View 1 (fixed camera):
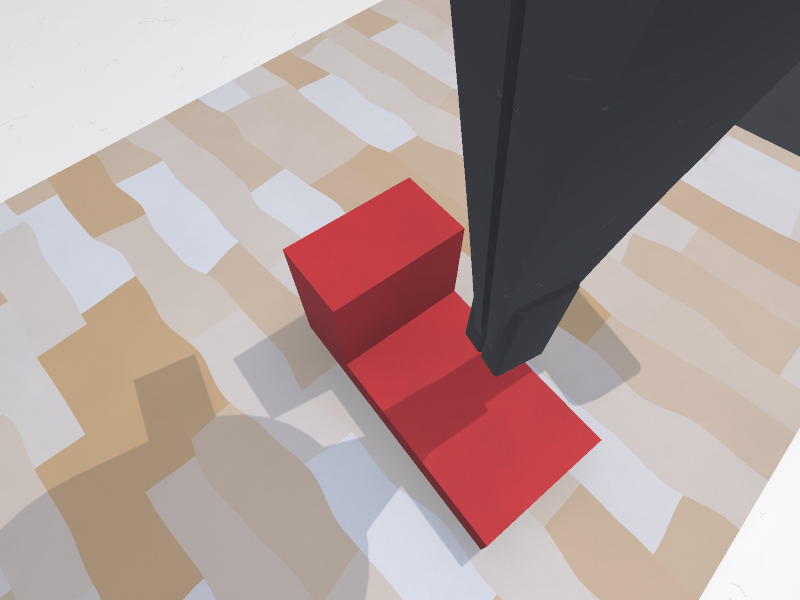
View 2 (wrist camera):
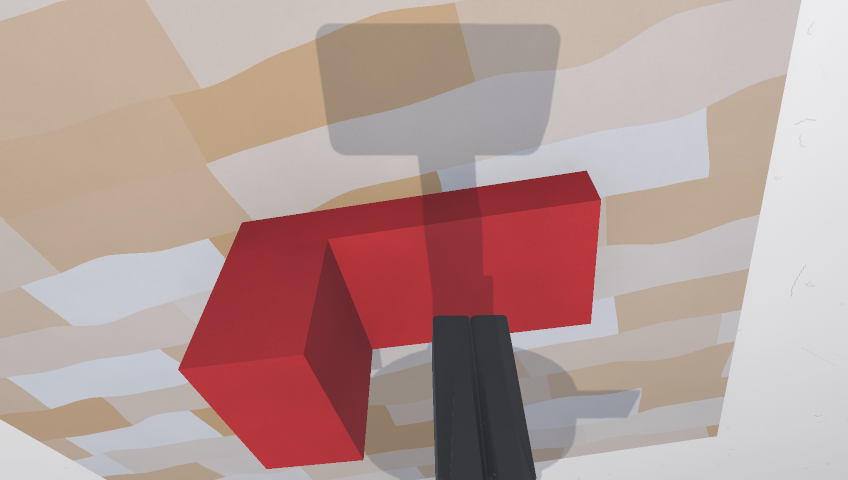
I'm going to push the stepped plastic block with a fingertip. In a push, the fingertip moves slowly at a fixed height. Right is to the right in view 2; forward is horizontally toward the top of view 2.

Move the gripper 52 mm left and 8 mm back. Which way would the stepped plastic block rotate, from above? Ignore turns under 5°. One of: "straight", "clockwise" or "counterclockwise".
counterclockwise

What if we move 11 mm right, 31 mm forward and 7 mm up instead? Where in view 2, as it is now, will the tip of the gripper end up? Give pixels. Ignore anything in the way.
(534, 269)

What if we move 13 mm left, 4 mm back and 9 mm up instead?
(416, 380)

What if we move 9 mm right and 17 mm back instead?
(495, 374)
